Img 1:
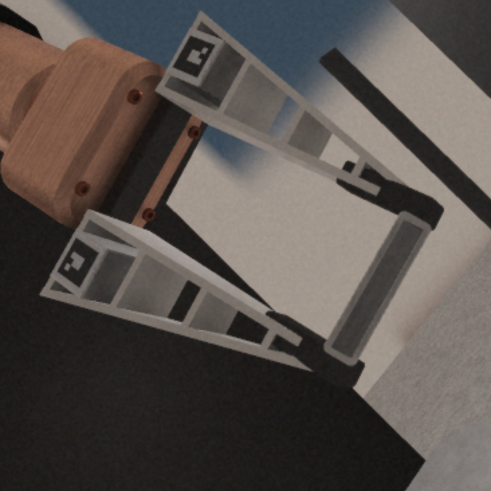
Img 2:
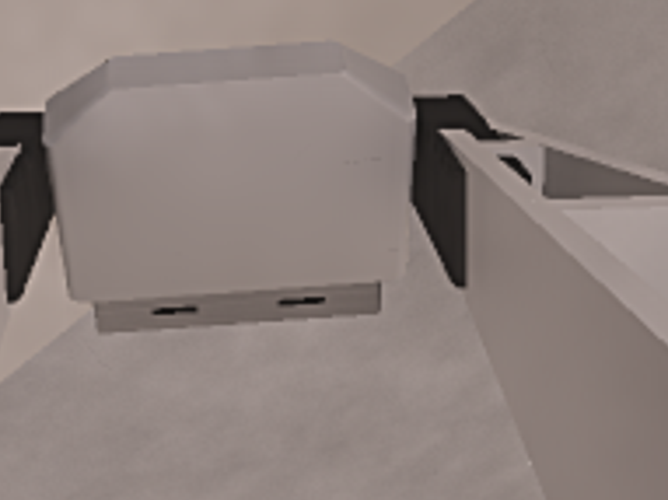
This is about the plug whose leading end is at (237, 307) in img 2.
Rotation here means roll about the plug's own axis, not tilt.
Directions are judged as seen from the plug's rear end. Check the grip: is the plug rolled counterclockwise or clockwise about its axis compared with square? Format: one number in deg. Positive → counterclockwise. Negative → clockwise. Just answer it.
2.6
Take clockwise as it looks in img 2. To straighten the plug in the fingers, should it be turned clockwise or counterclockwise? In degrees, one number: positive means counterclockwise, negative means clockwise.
-2.6
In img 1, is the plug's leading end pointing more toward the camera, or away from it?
toward
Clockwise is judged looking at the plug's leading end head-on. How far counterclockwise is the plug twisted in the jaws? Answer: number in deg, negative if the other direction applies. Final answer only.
-2.6
